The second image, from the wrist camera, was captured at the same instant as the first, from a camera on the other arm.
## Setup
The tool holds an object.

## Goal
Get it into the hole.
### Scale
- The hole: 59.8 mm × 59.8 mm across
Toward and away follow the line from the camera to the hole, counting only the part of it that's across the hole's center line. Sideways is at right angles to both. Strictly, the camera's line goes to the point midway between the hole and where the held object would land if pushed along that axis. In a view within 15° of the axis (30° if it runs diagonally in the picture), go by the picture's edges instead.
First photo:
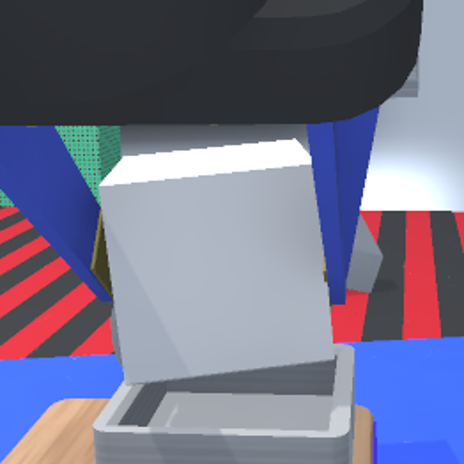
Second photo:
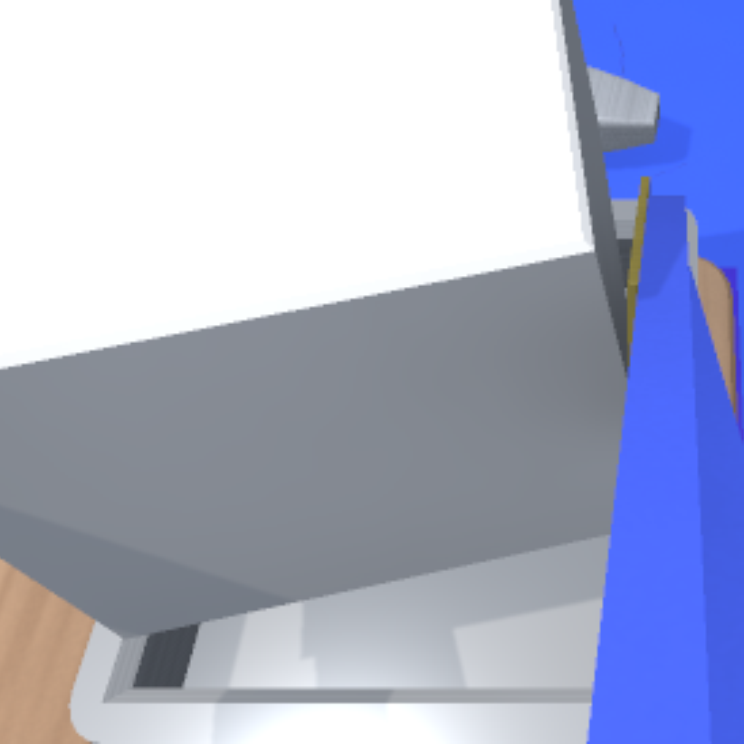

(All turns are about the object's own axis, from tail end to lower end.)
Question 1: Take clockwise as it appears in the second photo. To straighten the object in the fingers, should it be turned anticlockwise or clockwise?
clockwise
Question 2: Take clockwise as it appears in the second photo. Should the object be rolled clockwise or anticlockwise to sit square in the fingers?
clockwise
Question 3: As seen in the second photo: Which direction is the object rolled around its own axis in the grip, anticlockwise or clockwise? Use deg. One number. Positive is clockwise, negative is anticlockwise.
-10
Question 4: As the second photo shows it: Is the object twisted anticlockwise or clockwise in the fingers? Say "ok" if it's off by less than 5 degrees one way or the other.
anticlockwise
